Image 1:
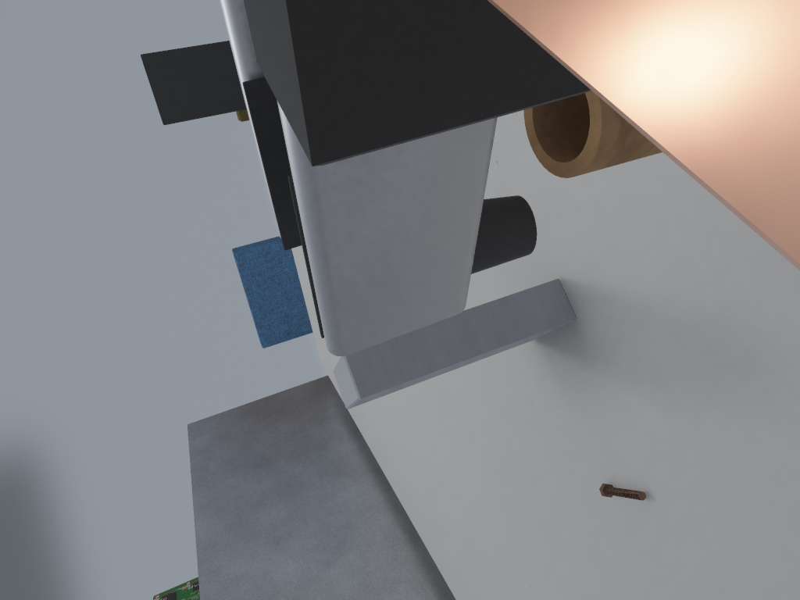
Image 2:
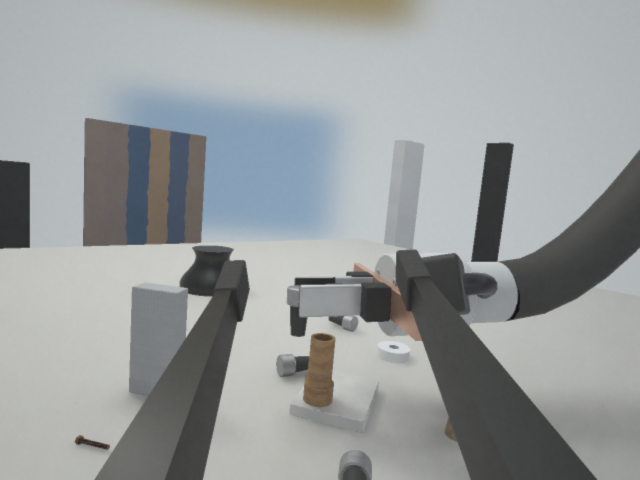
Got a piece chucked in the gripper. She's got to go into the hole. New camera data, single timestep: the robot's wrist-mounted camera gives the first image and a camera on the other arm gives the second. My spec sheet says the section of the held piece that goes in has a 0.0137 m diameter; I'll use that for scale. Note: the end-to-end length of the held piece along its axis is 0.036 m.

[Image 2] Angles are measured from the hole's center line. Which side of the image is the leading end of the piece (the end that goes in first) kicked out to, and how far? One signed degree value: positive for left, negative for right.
-1.8°

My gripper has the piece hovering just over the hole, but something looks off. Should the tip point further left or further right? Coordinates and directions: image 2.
Further left.

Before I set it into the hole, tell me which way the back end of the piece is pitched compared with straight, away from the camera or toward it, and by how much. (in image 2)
Away from the camera by 5.0°

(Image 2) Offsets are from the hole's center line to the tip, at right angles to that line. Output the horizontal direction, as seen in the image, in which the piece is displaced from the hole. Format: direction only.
left

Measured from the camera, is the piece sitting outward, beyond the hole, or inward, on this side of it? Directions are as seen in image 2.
Inward

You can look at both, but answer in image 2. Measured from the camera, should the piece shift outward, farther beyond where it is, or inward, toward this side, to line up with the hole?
Outward
